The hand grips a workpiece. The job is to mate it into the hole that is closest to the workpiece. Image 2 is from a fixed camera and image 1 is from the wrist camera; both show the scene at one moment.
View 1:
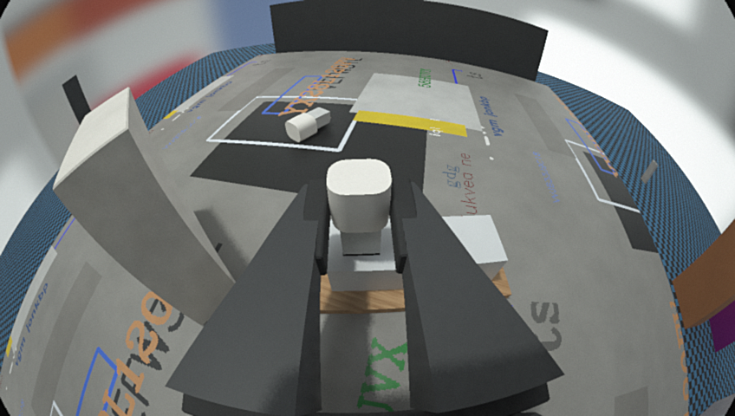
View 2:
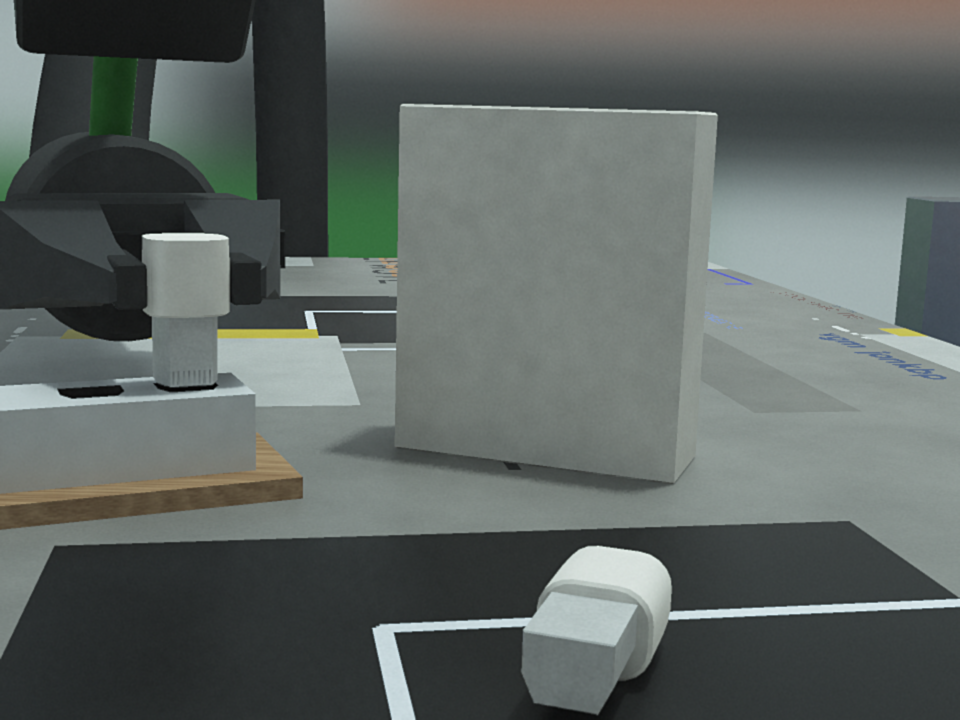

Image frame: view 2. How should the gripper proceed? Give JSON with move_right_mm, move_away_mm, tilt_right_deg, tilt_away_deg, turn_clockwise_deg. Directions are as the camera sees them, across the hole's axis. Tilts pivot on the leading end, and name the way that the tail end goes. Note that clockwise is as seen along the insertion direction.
{"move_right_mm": 0.1, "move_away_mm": -0.1, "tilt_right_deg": 0, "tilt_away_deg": 0, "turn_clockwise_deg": 0}
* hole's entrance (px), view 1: [361, 243]
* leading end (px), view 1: [361, 241]
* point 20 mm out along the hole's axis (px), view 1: [360, 212]
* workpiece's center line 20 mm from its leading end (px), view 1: [360, 210]
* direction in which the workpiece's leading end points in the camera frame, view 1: [0.00, 0.67, 0.74]
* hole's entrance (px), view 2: [187, 386]
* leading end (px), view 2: [187, 381]
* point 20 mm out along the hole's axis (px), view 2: [186, 308]
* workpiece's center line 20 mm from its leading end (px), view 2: [186, 303]
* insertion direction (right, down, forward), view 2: [-0.03, 0.98, 0.19]
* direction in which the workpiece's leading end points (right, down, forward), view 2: [-0.04, 0.98, 0.19]
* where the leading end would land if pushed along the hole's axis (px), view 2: [187, 386]
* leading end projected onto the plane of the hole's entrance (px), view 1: [361, 243]
